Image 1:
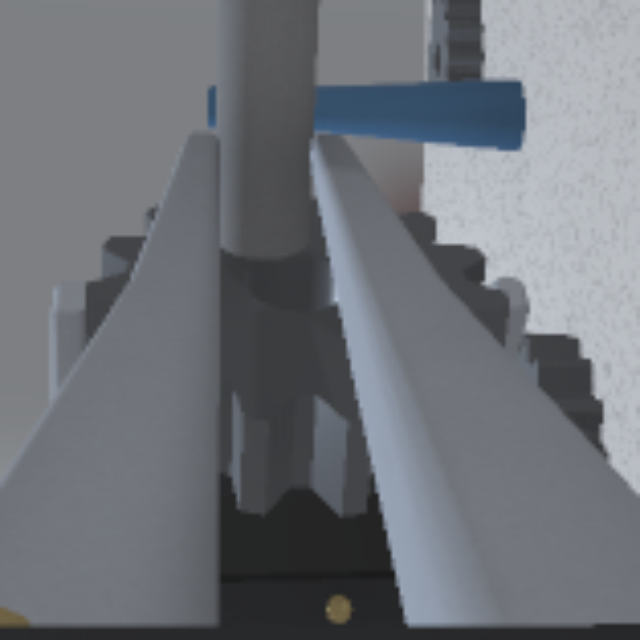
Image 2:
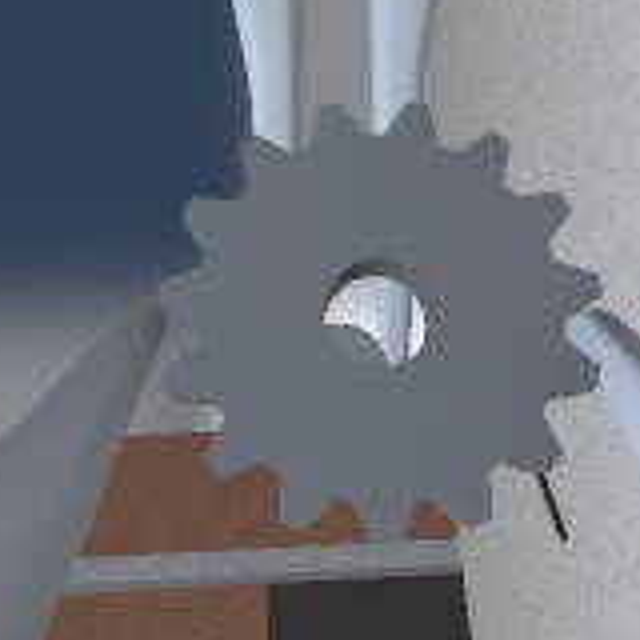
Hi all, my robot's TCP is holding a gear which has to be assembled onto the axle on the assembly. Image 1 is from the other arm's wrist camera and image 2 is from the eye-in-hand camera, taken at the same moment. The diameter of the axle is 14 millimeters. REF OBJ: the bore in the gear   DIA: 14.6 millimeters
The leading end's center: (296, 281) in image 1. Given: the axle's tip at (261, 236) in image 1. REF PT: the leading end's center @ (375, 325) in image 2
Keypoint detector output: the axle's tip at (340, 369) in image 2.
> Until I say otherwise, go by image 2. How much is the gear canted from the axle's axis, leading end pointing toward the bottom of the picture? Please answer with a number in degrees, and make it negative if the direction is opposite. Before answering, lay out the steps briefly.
Leading end at (375, 325)
10 mm back along its center line: (378, 316)
If it were straight, that would be at (378, 311)
The difference has a component of 4.8 px toward the bottom of the picture
At about 7.17 px/mm, that's 4.8 / 7.17 = 0.7 mm
Its back end leans asin(0.7 / 10) = 4° that way, so its leading end points toward the top of the picture
Final answer: -4
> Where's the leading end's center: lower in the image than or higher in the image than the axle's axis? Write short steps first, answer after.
Leading end at (375, 325), axle at (340, 369)
Gap along the axis ≈ 4.1 mm
Pushed straight on, it lands at (373, 331)
Its miss has a component of 38.2 px toward the top of the picture
Scale that way ≈ 6.69 px/mm
Offset = 38.2 / 6.69 = 5.7 mm
Final answer: Higher
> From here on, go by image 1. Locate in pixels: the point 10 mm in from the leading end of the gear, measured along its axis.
(293, 340)
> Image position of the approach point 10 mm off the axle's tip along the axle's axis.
(260, 297)
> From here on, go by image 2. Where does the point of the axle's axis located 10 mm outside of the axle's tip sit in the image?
(342, 357)
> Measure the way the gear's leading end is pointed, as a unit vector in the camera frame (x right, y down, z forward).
[0.00, 0.25, 0.97]
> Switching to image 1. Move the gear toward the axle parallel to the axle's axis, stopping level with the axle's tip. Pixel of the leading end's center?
(297, 255)
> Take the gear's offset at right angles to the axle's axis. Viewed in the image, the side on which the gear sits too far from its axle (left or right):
Right
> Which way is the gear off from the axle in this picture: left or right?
right
